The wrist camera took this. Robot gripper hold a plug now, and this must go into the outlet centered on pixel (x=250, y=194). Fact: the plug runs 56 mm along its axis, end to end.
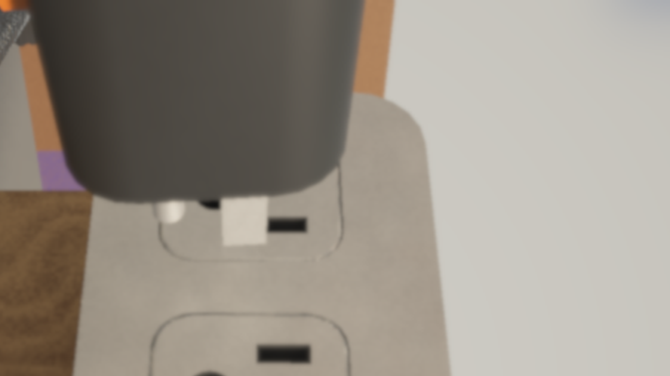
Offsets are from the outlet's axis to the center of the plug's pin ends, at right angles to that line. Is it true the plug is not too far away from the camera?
Yes
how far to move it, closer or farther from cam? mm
farther, 11.1 mm
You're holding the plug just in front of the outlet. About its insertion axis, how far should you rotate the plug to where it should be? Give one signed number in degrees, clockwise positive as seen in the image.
+4°
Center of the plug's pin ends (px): (207, 210)
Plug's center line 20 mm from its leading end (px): (202, 111)
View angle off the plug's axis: 40°
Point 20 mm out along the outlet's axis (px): (251, 103)
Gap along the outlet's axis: 9.6 mm
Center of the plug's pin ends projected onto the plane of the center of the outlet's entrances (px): (209, 249)
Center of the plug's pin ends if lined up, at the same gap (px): (251, 153)
